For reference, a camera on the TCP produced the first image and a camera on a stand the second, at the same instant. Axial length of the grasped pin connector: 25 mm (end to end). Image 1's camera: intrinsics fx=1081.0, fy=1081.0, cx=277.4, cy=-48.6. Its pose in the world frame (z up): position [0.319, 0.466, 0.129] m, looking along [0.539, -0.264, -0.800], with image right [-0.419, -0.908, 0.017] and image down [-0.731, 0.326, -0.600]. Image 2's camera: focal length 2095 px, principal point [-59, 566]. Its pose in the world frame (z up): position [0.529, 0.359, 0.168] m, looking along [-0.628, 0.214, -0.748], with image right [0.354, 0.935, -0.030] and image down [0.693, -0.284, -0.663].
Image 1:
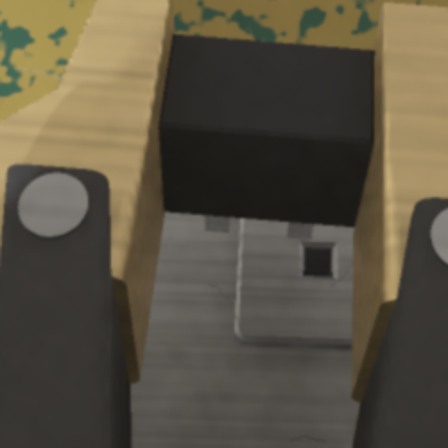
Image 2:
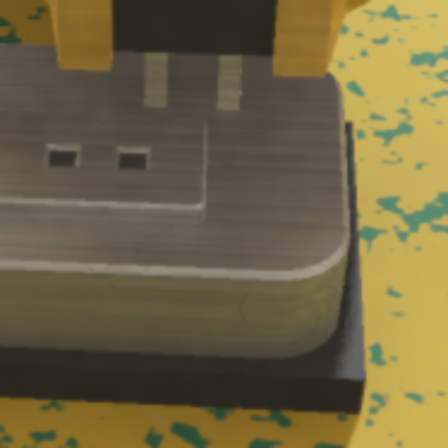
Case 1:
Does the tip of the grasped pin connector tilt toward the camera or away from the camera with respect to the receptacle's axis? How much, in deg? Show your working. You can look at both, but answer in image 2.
If it were straight, the grasped pin connector would be seen about 54° from end-on
It's seen about 51° from end-on
Its top leans 54 - 51 = 3° toward the camera, so its tip points away from the camera
Answer: away, 3°
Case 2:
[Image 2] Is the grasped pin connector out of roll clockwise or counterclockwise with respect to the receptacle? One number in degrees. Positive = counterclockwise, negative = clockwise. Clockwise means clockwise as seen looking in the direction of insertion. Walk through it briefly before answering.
Across its tip, its midline runs from [145, 100] to [239, 103]
Matched to the receptacle, that would run from [144, 101] to [239, 101]
So it's rolled about 2° clockwise
Answer: -2
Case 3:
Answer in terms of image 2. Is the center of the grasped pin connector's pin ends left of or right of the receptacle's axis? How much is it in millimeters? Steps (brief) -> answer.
Tip at [192, 101], receptacle at [97, 156]
Gap along the axis ≈ 8.2 mm
Pushed straight in, it lands at [187, 161]
Its miss has a component of 90.3 px right
Scale that way ≈ 8.83 px/mm
Offset = 90.3 / 8.83 = 10.2 mm
Answer: right, 10.2 mm
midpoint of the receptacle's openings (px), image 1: [356, 261]
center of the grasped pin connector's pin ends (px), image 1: [259, 224]
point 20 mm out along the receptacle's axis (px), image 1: [373, 178]
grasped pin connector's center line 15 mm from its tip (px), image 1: [265, 147]
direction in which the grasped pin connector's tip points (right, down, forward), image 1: [-0.05, 0.64, 0.77]
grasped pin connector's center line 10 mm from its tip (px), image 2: [194, 27]
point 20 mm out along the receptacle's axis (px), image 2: [102, 5]
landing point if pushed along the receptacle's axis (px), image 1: [258, 255]
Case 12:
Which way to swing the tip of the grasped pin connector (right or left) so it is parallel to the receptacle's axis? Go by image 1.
right
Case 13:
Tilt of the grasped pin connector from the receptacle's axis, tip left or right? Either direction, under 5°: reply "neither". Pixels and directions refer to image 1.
neither
